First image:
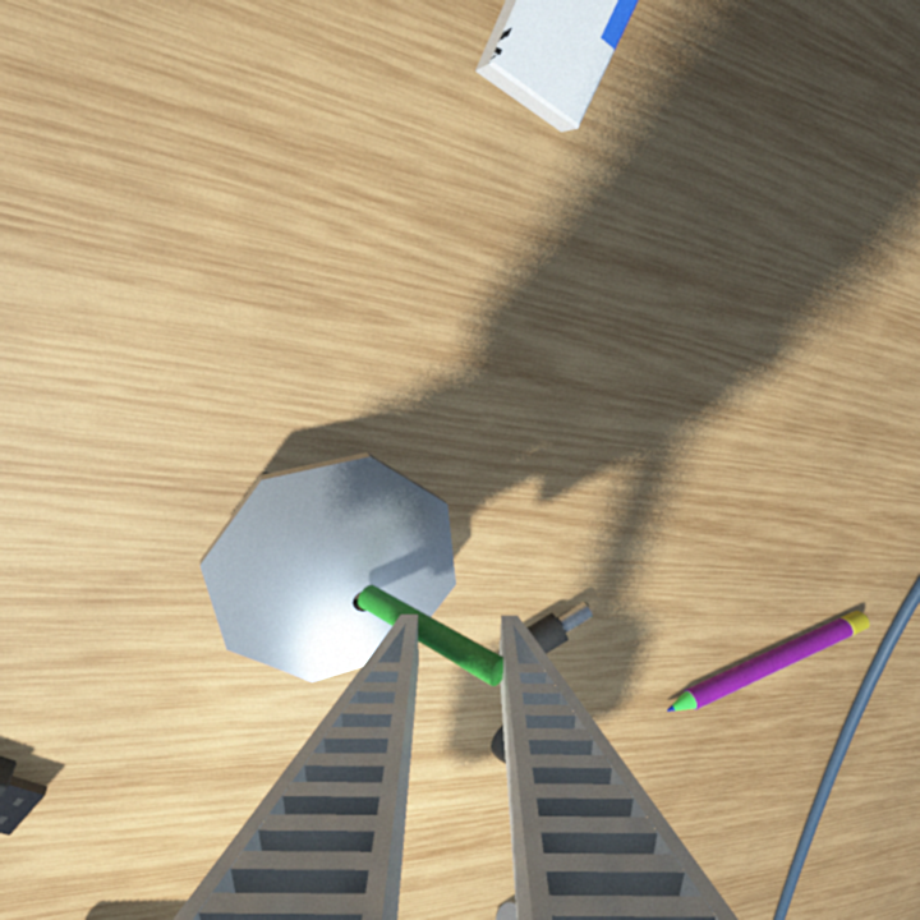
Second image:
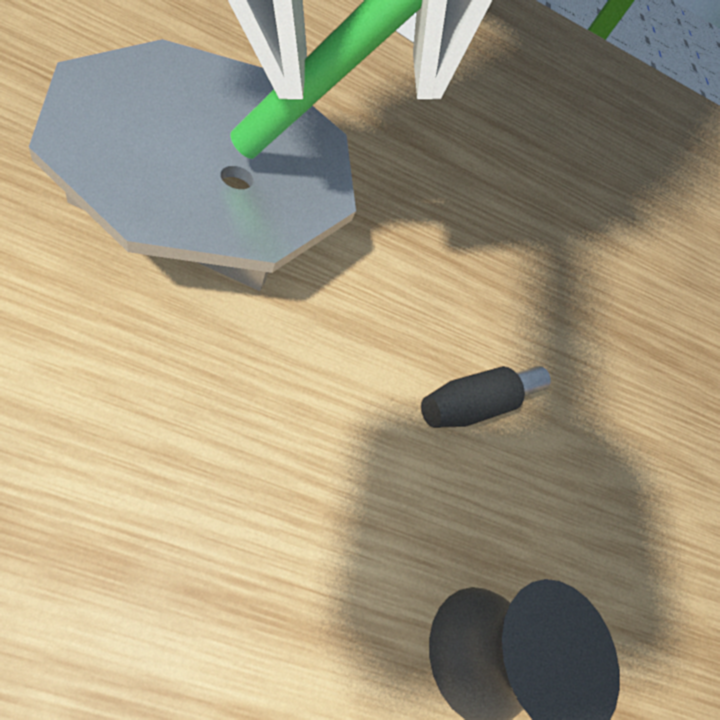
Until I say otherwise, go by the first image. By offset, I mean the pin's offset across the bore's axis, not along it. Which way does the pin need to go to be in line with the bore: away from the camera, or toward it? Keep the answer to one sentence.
It needs to go away from the camera.

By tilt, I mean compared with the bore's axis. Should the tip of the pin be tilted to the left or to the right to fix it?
The tip should be tilted to the right.
